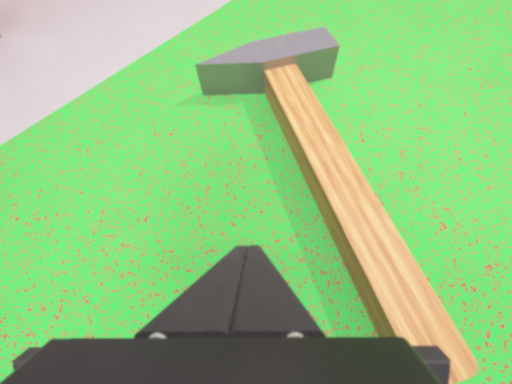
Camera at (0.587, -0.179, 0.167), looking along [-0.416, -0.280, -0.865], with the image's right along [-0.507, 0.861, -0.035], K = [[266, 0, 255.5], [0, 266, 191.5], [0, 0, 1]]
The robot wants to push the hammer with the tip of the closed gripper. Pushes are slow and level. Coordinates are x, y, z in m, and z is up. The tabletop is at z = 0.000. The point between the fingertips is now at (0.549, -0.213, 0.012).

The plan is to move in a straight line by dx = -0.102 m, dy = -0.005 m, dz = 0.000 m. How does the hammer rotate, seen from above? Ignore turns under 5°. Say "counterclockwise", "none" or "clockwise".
counterclockwise
